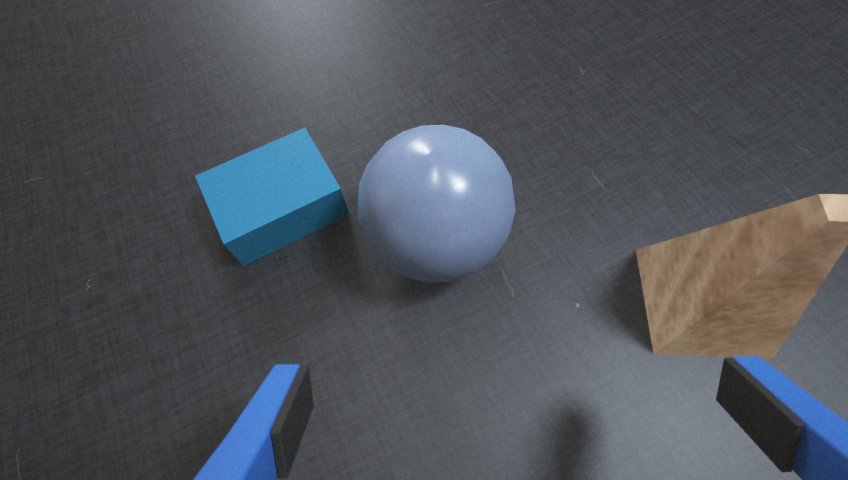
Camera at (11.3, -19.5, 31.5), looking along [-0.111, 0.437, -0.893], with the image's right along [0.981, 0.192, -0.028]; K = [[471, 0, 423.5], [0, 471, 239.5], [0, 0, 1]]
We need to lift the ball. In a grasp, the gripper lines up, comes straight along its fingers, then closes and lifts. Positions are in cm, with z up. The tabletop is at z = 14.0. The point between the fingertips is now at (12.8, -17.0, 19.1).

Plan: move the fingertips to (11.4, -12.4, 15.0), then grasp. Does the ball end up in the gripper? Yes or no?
No

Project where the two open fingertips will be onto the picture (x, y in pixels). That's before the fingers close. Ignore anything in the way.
(338, 272) and (611, 266)

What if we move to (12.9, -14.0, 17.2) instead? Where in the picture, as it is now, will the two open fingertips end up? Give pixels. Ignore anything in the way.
(356, 301) and (681, 294)
